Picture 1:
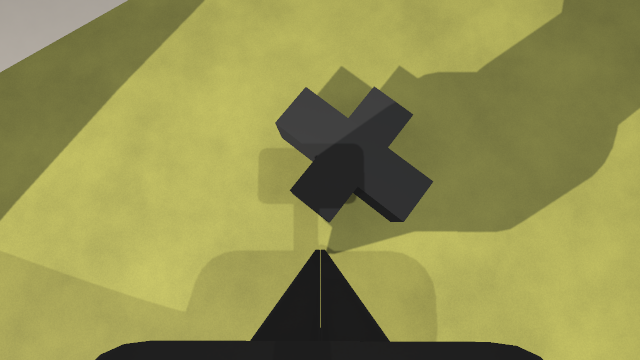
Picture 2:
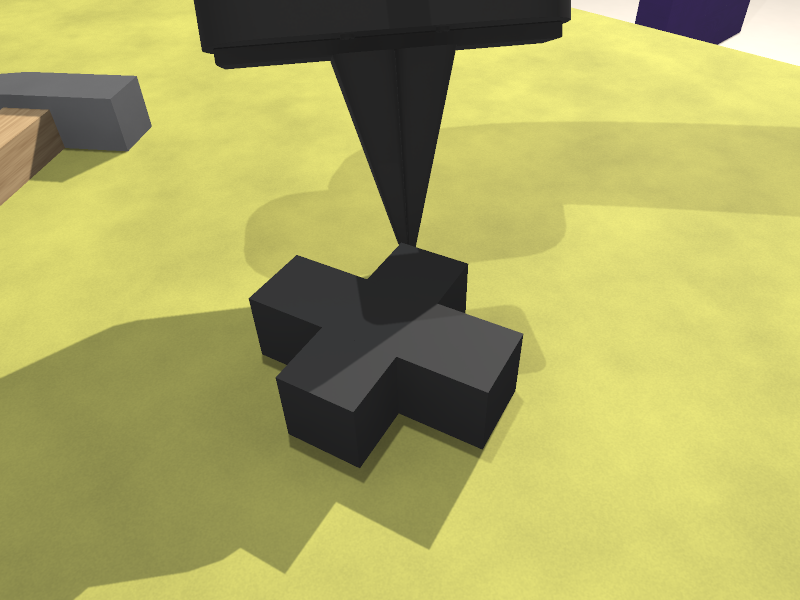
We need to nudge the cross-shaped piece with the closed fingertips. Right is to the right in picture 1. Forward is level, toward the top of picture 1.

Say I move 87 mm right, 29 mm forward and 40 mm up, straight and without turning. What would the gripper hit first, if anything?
Nothing

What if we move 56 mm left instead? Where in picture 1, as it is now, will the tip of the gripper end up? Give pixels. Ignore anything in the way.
(223, 258)

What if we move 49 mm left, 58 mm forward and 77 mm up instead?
(173, 109)

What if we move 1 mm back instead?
(320, 259)
